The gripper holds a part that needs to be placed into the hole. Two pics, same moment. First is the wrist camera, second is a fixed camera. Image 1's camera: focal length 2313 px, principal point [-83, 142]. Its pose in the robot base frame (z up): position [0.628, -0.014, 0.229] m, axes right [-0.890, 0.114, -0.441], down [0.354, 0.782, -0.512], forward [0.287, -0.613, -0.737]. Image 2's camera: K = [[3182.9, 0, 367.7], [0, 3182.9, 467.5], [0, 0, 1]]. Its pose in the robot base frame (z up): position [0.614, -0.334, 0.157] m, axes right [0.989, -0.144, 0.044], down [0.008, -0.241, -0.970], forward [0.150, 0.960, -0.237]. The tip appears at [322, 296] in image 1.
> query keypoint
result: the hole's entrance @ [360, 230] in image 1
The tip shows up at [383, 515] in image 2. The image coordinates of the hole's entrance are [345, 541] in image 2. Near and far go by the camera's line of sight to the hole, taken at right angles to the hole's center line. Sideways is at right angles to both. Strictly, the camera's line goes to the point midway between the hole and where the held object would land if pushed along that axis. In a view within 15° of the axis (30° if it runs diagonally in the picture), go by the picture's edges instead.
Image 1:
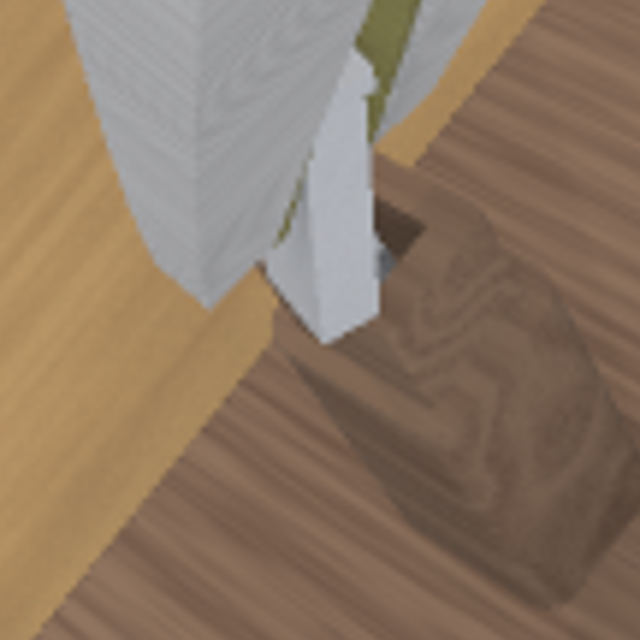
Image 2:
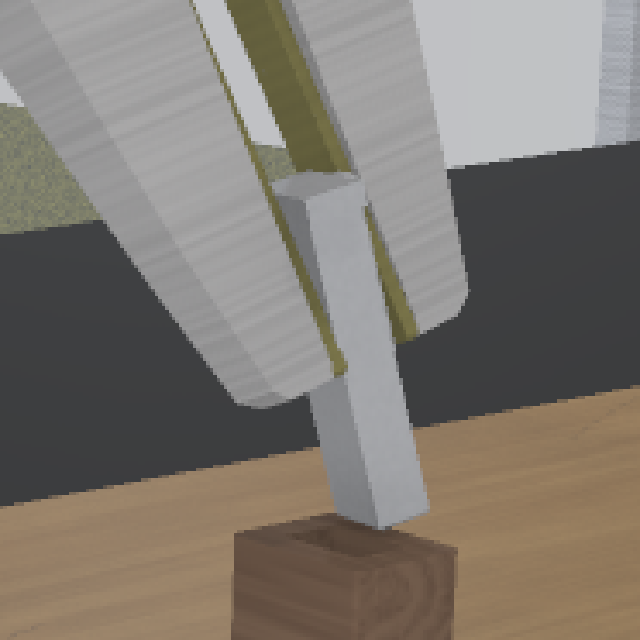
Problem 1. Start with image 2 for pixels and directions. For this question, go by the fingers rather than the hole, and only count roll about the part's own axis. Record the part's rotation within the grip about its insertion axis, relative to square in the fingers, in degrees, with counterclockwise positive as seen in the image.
-17.0°

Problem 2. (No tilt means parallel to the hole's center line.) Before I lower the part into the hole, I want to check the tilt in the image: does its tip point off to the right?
Yes

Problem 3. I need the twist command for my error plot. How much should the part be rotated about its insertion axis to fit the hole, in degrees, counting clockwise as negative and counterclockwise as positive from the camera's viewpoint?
16.2°

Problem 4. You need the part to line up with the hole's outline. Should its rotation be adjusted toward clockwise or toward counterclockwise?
It should be adjusted toward counterclockwise.

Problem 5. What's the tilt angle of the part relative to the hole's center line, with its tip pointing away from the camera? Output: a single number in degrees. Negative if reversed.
4.2

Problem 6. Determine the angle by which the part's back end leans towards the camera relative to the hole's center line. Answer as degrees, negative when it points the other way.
4.2

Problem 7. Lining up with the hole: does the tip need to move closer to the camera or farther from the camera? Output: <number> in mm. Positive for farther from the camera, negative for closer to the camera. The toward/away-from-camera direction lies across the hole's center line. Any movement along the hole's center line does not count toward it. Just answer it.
-5

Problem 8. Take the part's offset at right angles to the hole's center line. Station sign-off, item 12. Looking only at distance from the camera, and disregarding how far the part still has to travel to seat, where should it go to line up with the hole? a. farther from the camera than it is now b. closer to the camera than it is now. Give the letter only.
b

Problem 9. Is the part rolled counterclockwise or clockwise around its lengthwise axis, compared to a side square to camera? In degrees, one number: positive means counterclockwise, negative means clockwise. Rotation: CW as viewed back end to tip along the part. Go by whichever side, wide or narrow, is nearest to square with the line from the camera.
25.9
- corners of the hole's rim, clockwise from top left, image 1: [341, 178], [427, 225], [380, 285], [295, 235]
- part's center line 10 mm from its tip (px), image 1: [314, 209]
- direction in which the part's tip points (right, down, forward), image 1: [0.19, 0.61, 0.77]
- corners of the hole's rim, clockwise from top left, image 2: [284, 536], [333, 525], [406, 546], [357, 558]
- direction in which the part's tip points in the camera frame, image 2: [0.22, 0.93, 0.30]
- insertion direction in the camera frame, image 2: [-0.04, 0.97, 0.24]
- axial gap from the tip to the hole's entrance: 1 mm
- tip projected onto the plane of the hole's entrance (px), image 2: [383, 526]
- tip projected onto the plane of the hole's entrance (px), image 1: [326, 302]

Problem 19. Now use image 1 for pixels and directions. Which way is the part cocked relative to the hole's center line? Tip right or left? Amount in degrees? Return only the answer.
15.4° left

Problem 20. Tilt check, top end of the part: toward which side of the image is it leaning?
Right

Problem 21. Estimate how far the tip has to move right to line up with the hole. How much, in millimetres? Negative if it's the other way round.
5
